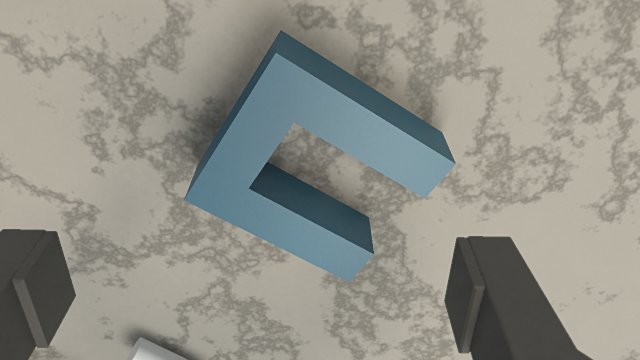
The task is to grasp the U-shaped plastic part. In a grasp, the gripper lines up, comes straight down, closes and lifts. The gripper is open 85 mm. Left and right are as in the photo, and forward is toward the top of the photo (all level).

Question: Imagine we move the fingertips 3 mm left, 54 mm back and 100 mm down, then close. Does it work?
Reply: Yes

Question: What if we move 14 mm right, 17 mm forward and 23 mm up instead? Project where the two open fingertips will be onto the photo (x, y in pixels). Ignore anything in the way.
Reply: (68, 274) and (571, 282)
